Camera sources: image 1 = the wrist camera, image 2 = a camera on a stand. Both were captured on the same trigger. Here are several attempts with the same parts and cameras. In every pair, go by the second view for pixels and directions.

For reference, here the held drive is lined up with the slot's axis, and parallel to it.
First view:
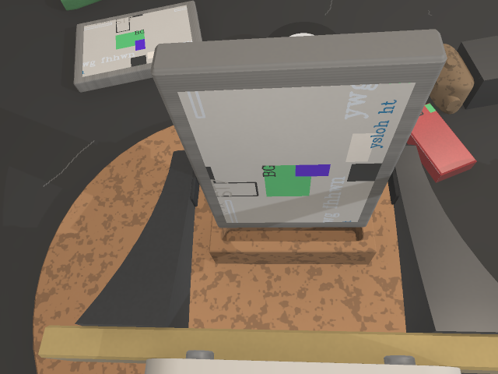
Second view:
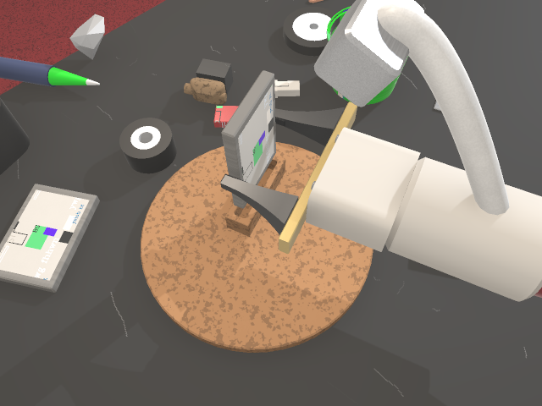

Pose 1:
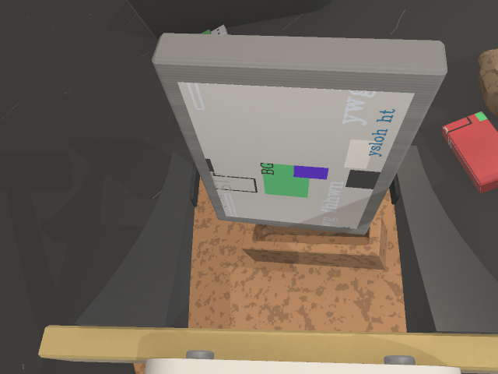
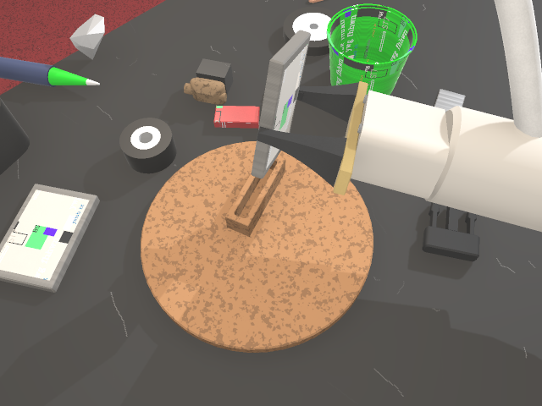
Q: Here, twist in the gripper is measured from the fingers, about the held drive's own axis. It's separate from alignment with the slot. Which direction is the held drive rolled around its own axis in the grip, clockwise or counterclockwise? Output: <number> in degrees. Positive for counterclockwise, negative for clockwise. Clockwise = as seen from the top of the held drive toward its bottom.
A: -6.5
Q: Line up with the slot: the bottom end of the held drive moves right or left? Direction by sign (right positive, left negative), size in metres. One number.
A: -0.0101
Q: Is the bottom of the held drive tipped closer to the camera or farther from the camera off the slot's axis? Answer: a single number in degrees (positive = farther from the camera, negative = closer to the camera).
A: -17.8
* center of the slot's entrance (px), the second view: [256, 186]
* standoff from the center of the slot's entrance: 0.0301 m

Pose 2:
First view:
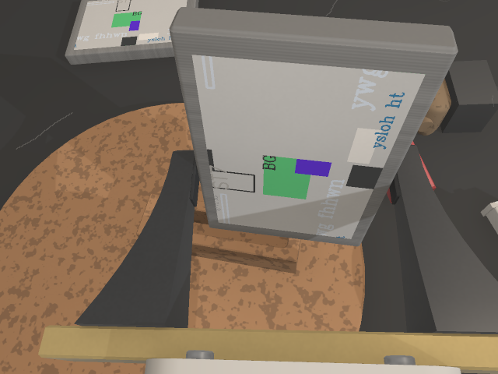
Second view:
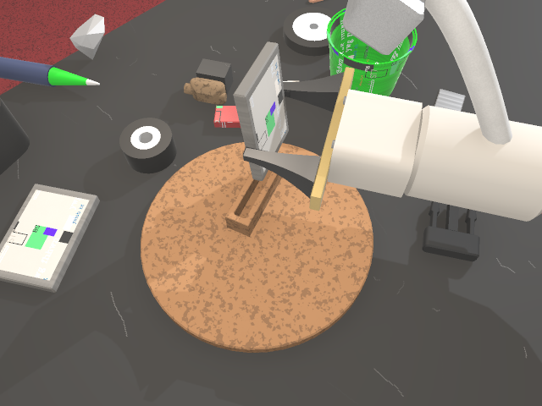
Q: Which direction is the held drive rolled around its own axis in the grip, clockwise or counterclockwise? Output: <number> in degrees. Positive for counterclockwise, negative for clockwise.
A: -6.1
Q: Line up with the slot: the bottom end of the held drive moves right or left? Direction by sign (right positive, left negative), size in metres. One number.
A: -0.0112
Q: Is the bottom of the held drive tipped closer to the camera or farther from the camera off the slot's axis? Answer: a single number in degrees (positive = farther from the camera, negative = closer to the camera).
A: -6.2
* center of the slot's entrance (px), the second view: [256, 186]
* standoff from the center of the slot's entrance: 0.0075 m

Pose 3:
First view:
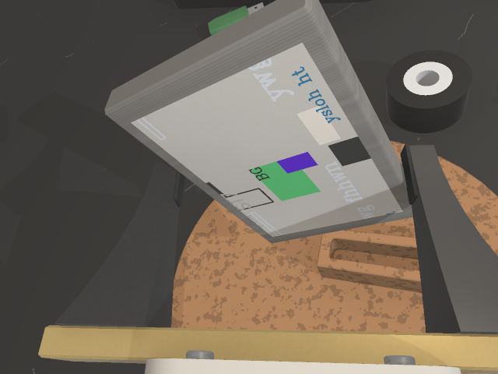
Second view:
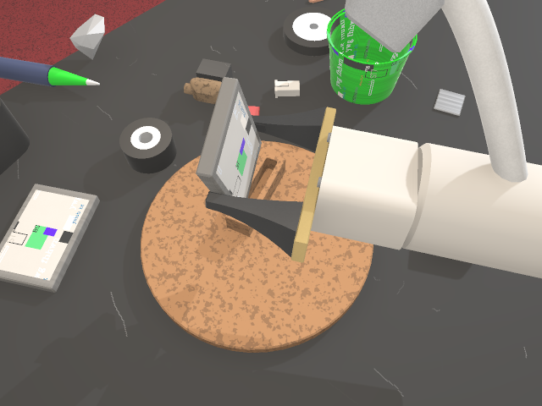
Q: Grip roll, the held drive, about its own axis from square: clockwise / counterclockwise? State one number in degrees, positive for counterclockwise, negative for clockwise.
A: -3.1
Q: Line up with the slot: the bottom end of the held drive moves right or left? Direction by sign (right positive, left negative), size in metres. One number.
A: 0.0055
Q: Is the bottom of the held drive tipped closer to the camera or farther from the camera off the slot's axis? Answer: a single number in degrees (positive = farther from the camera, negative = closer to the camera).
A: 13.4
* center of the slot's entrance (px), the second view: [256, 186]
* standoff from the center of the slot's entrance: 0.0343 m
